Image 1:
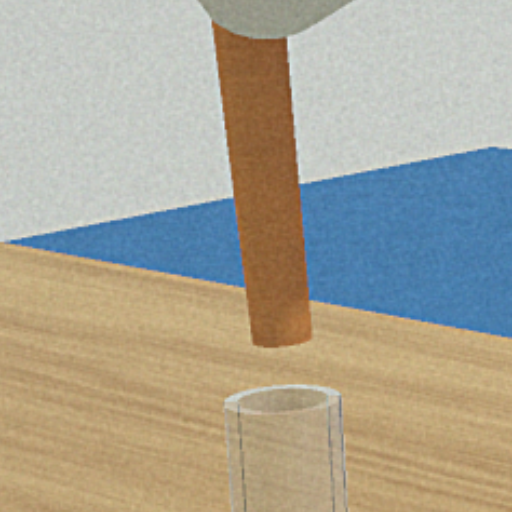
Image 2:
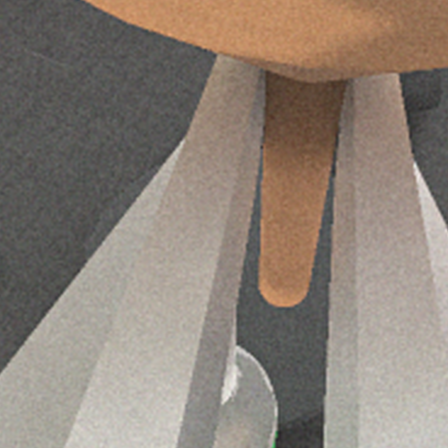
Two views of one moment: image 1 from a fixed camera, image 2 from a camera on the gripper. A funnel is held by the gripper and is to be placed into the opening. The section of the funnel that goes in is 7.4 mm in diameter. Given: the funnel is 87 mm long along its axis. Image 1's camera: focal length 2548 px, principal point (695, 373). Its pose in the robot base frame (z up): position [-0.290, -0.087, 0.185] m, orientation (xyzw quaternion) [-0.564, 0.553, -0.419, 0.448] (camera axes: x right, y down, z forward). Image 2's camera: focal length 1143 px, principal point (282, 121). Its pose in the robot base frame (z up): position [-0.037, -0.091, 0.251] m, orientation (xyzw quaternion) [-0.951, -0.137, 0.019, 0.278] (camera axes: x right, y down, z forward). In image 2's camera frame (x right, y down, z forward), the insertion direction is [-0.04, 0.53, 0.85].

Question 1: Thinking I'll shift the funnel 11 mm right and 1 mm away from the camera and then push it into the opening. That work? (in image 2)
Not yet. That move goes the wrong way. Tilt the funnel's upper end 2° towards the camera, pivoting on its lower end. Shift the funnel 11 mm left and 1 mm away from the camera. Then guide it straight in.

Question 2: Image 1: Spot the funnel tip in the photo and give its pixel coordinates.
(282, 340)

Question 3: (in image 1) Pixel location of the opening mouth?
(282, 399)

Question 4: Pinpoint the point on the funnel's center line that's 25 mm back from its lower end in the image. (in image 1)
(255, 87)

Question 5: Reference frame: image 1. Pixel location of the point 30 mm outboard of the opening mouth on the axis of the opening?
(262, 83)

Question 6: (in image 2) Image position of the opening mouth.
(190, 285)

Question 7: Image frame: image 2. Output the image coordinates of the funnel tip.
(283, 284)

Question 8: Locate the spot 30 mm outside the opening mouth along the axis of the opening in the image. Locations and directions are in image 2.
(182, 159)

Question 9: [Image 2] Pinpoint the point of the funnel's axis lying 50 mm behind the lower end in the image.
(313, 10)

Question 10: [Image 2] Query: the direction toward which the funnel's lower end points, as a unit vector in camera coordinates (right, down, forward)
[-0.05, 0.57, 0.82]

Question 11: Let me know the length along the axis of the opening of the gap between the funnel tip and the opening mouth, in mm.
3 mm

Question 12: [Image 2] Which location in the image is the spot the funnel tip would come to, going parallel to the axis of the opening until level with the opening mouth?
(282, 294)

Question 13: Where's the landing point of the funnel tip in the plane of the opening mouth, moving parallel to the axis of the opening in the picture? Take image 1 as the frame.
(284, 371)
